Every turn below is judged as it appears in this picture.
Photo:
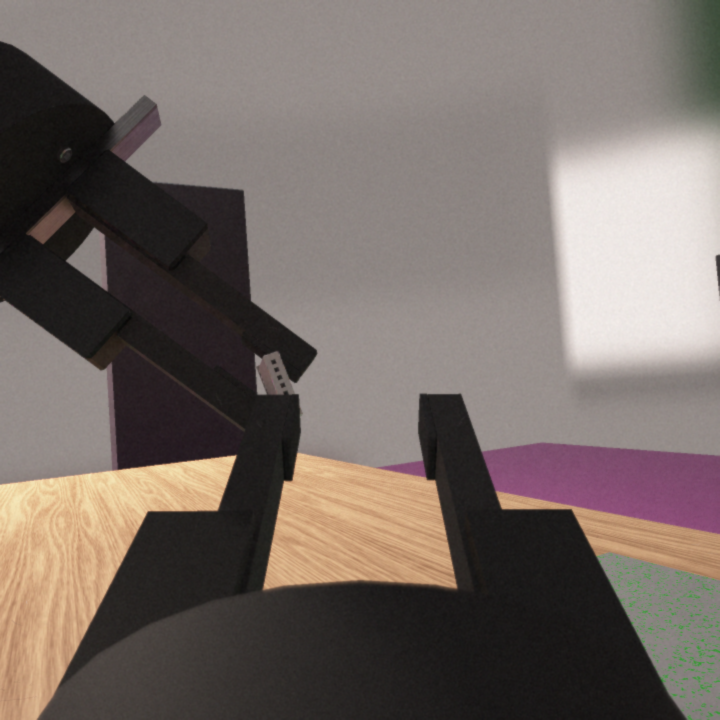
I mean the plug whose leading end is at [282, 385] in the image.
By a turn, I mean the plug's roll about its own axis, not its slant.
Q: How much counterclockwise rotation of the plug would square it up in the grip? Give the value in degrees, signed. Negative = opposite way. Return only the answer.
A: +32

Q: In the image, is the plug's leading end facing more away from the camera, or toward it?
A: Toward
